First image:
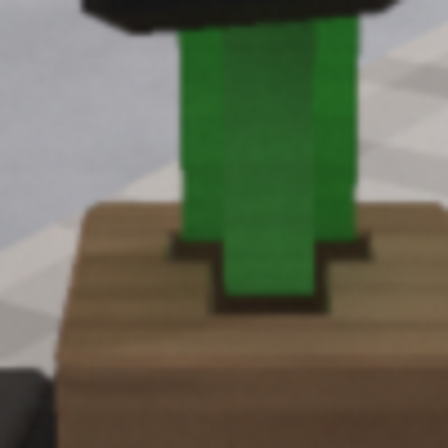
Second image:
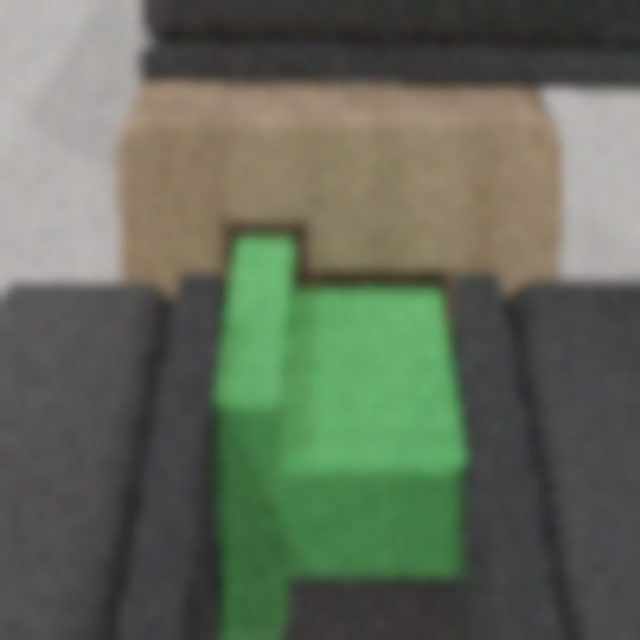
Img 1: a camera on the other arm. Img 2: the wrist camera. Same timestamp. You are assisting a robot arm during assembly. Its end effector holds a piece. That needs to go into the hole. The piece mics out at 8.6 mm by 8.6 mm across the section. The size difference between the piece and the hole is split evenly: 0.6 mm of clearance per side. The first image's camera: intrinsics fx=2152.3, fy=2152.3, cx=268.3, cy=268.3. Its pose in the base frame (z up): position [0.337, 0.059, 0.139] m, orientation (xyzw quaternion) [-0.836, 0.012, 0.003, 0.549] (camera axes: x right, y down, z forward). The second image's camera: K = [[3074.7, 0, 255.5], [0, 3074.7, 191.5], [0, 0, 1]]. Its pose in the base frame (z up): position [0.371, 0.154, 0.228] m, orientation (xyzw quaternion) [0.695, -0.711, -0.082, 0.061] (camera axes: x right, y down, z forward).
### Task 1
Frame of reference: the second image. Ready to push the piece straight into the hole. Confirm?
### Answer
Yes. It's lined up and straight, so slide it straight in.
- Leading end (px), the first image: (268, 260)
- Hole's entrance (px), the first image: (268, 271)
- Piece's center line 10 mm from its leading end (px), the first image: (268, 63)
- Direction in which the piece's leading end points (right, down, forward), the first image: [0.00, 0.92, 0.40]
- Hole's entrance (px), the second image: (339, 333)
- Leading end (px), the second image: (339, 336)
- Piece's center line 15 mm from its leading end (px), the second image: (339, 426)
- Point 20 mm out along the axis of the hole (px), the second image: (339, 457)
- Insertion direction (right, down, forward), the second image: [0.03, -0.18, 0.98]
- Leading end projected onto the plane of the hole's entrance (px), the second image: (339, 333)
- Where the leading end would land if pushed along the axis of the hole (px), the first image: (268, 271)
